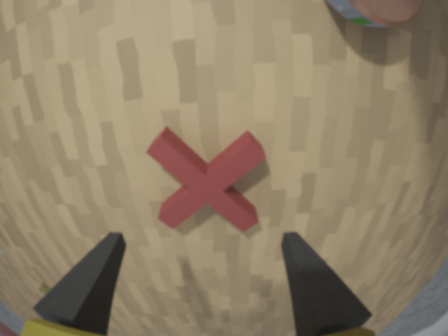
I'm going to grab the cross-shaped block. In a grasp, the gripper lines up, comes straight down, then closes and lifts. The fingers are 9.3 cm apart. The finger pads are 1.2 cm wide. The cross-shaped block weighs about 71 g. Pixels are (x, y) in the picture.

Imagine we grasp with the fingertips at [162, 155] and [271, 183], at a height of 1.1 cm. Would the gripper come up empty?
Yes
